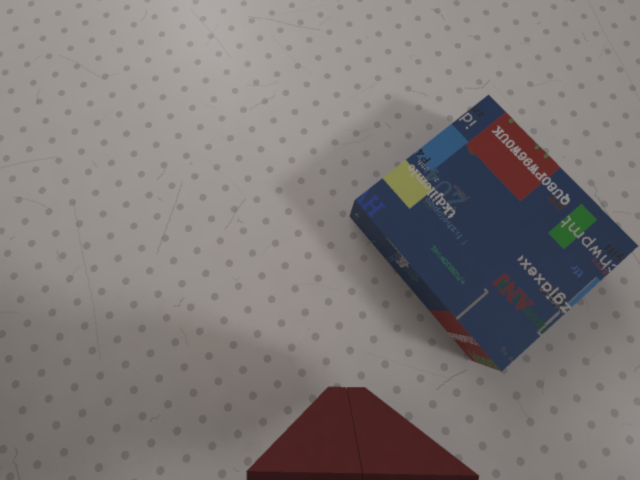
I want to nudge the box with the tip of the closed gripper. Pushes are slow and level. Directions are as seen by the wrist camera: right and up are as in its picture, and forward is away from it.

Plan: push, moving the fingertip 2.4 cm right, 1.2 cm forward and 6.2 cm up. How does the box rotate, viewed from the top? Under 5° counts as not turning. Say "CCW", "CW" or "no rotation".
CW

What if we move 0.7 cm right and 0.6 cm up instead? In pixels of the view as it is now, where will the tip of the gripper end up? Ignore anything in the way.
[365, 385]
